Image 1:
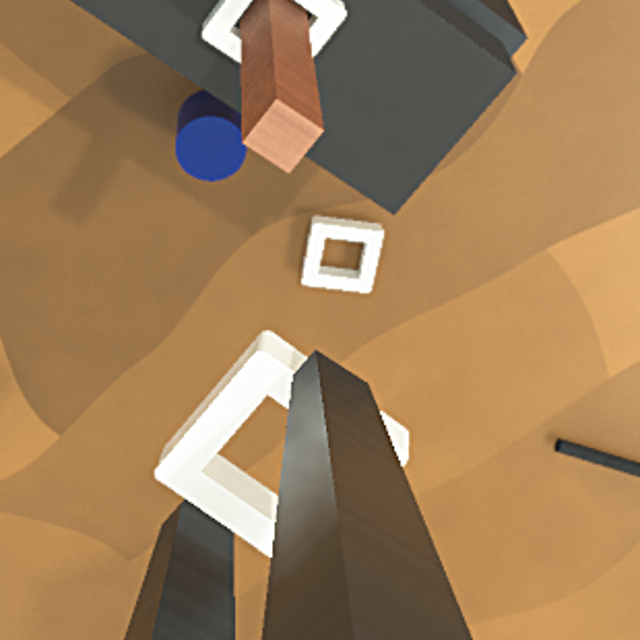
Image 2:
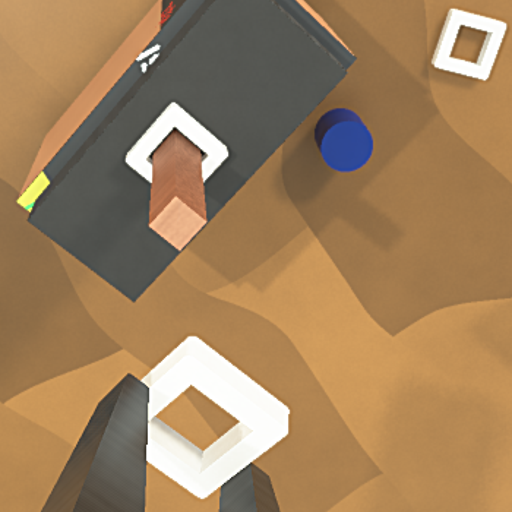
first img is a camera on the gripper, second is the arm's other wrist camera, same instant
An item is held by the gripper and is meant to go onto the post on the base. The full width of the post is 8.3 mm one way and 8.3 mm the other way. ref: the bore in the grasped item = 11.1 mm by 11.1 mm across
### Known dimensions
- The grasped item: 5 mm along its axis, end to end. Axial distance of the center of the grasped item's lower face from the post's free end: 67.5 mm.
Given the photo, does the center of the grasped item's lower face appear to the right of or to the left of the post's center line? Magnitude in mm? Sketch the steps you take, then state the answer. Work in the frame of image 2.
Leading end at [199, 408], post at [177, 223]
Gap along the axis ≈ 67.5 mm
Pushed straight on, it lands at [191, 234]
Its miss has a component of 13.1 px to the right
Scale that way ≈ 4.96 px/mm
Offset = 13.1 / 4.96 = 2.6 mm
Answer: right, 2.6 mm
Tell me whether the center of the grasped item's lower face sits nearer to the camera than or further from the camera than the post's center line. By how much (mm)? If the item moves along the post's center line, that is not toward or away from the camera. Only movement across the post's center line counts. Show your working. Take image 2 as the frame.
Image 2: leading end at [199, 408], post at [177, 223]
Image 1: leading end at [284, 441], post at [283, 136]
Let g be the gap along the axis, d the offset away from image 2's camera, and s the offset to the right in image 2
s ≈ 2.6 mm
In image 2 it looks 25.7 mm out along the axis: 0.35 g + 0.94 d - 0.02 s = 25.7
In image 1 it looks 30.3 mm out along the axis: 0.41 g + 0.03 d + 0.91 s = 30.3
Solving: g = 68.0 mm, d = 2.1 mm
Answer: further, 2.1 mm
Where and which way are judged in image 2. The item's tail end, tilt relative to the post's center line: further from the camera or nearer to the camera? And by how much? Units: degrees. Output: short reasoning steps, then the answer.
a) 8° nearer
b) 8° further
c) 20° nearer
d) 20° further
If it were straight, the item would be seen about 31° from end-on
It's seen about 39° from end-on
Its tail end leans 39 - 31 = 8° further from the camera, so its leading end points nearer to the camera
Answer: b
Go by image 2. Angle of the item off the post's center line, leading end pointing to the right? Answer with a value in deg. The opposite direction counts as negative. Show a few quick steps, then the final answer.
Leading end at [199, 408]
10 mm back along its center line: [191, 456]
If it were straight, that would be at [201, 448]
The difference has a component of 10.1 px to the left
At about 7.66 px/mm, that's 10.1 / 7.66 = 1.3 mm
Its tail end leans asin(1.3 / 10) = 7° that way, so its leading end points to the right
Answer: 7
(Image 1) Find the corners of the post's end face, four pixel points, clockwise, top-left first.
[276, 98], [324, 130], [289, 173], [242, 142]
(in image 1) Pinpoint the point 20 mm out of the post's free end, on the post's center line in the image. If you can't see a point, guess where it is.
[288, 200]
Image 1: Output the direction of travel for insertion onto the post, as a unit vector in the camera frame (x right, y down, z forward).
[-0.04, -0.49, 0.87]
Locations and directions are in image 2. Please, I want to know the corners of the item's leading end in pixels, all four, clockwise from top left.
[109, 407], [192, 332], [291, 409], [205, 477]
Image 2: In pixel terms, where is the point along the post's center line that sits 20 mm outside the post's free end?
[178, 262]
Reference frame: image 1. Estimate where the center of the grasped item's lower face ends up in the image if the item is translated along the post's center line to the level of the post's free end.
[268, 155]
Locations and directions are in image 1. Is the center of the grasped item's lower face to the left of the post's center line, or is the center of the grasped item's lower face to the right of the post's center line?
left
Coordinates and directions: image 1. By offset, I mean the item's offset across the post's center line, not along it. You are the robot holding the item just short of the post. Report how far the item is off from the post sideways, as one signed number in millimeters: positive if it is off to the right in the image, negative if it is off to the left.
-2.3 mm
